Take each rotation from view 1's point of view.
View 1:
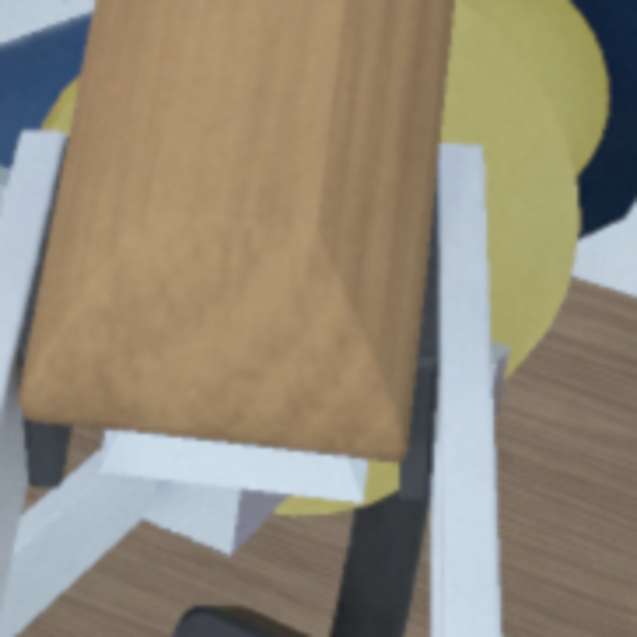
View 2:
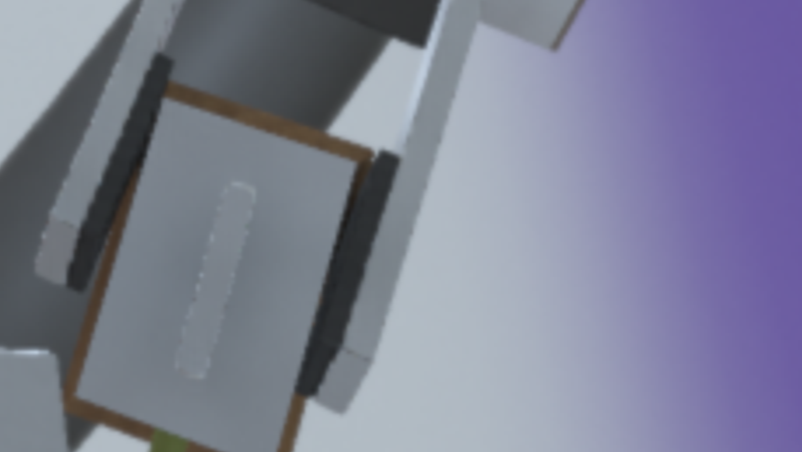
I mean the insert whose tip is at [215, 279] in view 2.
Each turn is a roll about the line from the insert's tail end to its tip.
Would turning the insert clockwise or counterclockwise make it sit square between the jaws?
counterclockwise
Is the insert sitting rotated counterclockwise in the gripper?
no
